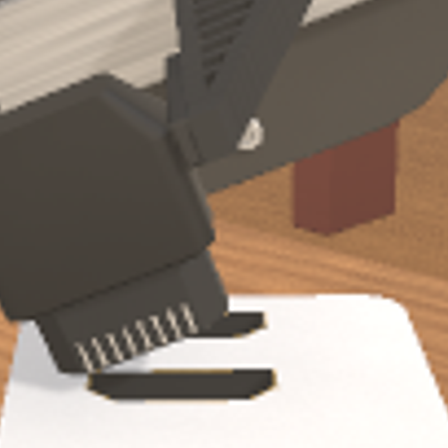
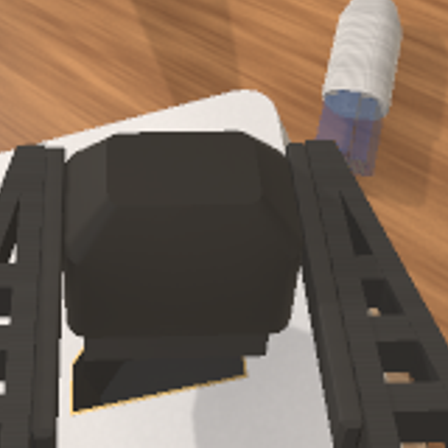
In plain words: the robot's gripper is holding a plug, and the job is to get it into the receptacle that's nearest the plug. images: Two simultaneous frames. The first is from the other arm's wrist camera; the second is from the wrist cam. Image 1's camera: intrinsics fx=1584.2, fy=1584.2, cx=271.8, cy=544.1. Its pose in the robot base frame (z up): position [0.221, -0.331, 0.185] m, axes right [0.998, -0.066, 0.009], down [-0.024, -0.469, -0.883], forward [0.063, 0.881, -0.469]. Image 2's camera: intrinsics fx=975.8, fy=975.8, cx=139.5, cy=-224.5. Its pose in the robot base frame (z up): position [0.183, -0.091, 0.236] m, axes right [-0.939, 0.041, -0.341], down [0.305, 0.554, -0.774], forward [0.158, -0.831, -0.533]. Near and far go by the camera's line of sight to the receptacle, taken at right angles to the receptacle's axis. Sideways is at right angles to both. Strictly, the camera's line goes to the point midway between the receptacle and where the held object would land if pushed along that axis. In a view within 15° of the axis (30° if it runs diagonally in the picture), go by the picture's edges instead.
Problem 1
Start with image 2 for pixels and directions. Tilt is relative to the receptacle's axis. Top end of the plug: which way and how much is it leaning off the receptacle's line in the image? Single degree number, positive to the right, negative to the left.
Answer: 19°

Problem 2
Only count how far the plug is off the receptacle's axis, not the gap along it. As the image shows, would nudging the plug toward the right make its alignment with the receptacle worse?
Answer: Yes

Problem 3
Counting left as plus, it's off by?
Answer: -4 mm
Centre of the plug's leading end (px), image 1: (144,340)
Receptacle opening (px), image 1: (182,385)
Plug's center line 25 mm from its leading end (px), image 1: (57,146)
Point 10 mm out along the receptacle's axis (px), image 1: (180,306)
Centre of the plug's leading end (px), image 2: (173,323)
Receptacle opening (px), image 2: (155,354)
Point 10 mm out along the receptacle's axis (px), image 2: (128,316)
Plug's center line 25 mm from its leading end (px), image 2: (180,194)
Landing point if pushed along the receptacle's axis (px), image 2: (188,345)
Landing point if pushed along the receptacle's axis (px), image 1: (145,386)

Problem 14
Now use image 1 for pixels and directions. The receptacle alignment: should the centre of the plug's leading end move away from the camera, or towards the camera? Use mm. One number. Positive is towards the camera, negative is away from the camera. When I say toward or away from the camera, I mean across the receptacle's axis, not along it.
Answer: 0
